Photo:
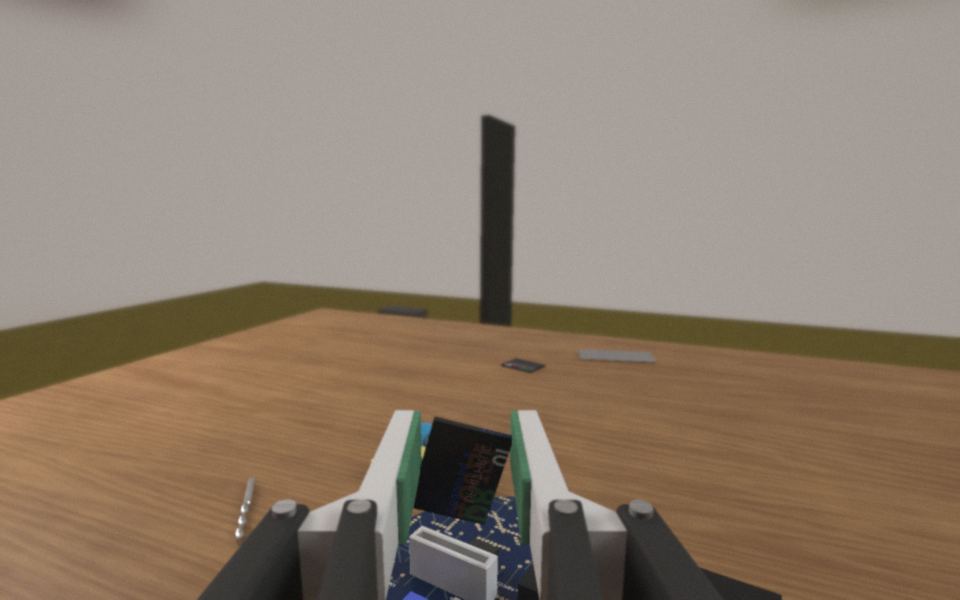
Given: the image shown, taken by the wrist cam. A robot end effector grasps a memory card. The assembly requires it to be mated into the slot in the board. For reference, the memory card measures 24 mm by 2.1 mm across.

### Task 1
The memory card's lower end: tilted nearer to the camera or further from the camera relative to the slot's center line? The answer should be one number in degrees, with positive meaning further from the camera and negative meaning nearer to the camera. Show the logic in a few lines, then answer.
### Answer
If it were straight, the memory card would be seen about 57° from end-on
It's seen about 50° from end-on
Its top leans 57 - 50 = 7° nearer to the camera, so its lower end points further from the camera
Final answer: 7
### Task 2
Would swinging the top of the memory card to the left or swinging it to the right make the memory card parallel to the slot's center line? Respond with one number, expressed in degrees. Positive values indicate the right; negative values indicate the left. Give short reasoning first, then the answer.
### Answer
Lower end at [447, 514]
30 mm back along its center line: [472, 433]
If it were straight, that would be at [446, 423]
The difference has a component of 25.4 px to the right
At about 3.39 px/mm, that's 25.4 / 3.39 = 7.5 mm
Its top leans asin(7.5 / 30) = 14° that way, so its lower end points to the left
Final answer: -14
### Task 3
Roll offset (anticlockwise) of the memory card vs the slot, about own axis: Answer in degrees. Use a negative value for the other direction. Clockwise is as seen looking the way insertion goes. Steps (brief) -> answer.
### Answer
Across its lower end, its midline runs from [409, 505] to [484, 523]
Matched to the slot, that would run from [417, 493] to [478, 536]
So it's rolled about 31° anticlockwise
Final answer: 31
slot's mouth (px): [452, 545]
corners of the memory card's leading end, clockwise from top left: [409, 503], [484, 520], [484, 525], [408, 508]
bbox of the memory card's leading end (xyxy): [408, 503, 484, 525]
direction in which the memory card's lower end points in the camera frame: [-0.26, 0.91, 0.31]
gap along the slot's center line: 10.9 mm
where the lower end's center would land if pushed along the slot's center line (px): [447, 545]
